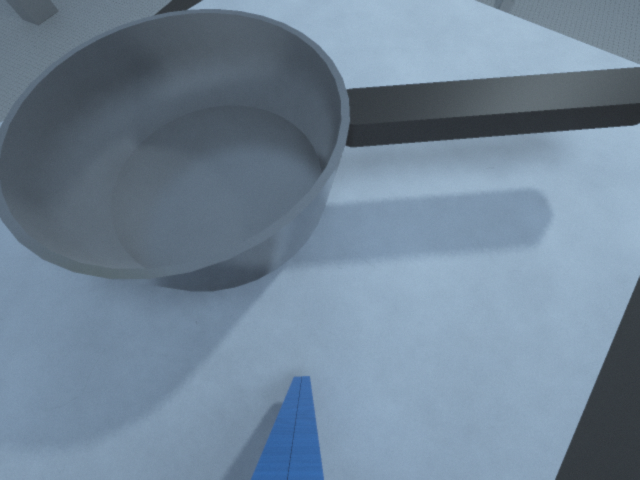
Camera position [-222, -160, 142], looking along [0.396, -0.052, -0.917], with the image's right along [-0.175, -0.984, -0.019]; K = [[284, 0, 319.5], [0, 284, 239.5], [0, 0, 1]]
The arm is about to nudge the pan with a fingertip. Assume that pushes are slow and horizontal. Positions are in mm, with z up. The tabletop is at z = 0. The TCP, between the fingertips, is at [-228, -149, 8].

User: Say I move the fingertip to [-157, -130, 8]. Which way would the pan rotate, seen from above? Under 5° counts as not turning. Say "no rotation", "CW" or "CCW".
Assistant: no rotation

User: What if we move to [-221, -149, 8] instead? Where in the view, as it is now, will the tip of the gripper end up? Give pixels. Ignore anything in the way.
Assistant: [300, 366]
